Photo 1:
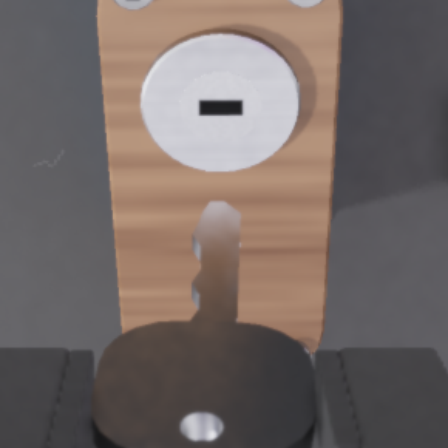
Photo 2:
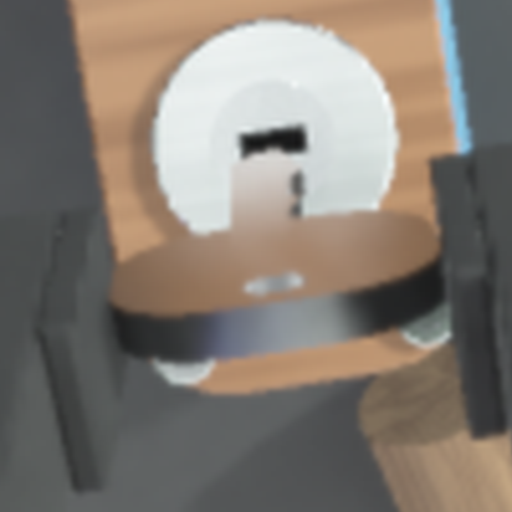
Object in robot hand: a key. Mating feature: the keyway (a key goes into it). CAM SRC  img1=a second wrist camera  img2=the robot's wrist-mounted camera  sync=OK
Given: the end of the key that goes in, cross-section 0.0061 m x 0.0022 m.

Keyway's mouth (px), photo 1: (220, 107)
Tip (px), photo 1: (217, 209)
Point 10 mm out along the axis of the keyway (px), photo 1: (221, 144)
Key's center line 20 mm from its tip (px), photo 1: (211, 293)
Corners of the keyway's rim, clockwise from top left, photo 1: (198, 99), (243, 99), (243, 115), (198, 115)
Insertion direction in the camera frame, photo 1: [0.00, -0.59, 0.81]
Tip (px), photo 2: (268, 165)
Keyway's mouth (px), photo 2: (273, 143)
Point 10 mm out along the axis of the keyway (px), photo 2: (268, 151)
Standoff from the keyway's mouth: 25.6 mm
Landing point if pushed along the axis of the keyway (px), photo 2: (280, 142)
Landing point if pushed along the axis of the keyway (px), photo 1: (216, 107)
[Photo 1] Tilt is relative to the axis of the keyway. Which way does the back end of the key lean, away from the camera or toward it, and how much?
Toward the camera, 7.2 degrees.
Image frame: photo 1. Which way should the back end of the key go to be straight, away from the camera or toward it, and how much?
Away from the camera, 7.2 degrees.
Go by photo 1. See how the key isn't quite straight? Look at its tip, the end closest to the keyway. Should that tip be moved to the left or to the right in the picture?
Left
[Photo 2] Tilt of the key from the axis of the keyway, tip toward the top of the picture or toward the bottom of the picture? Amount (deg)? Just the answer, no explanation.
Up, 6.7°
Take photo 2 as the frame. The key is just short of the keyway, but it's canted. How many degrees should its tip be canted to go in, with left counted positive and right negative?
-3.3°
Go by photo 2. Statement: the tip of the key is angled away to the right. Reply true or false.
false
